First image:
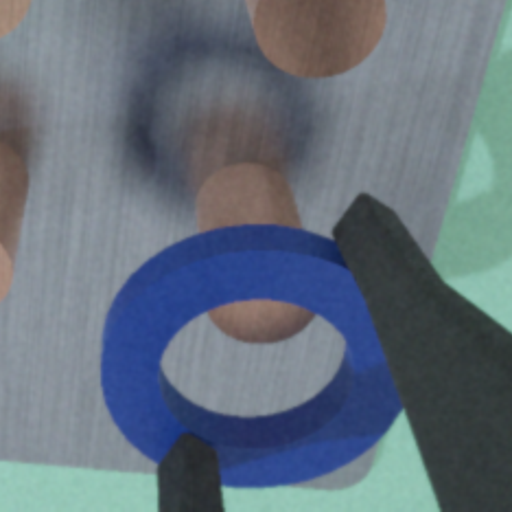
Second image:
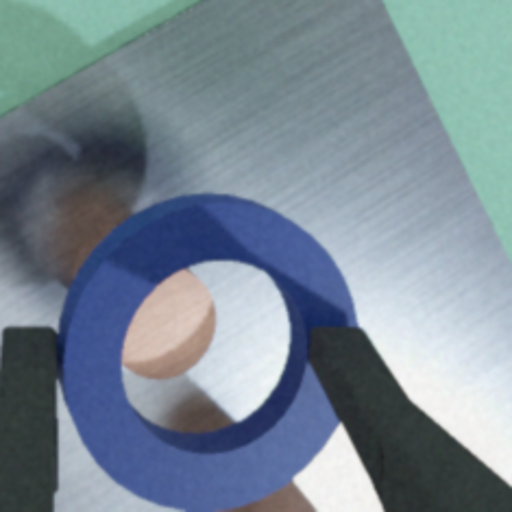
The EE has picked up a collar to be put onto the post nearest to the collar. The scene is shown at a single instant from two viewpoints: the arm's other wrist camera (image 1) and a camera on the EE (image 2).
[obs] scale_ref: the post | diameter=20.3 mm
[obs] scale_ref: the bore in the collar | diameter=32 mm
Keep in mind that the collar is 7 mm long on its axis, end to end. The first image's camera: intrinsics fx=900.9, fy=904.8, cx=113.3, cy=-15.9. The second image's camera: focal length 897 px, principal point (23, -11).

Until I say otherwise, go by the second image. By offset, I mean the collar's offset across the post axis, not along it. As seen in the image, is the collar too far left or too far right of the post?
Too far right
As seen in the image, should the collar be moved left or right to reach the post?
Left
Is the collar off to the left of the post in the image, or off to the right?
It's off to the right.
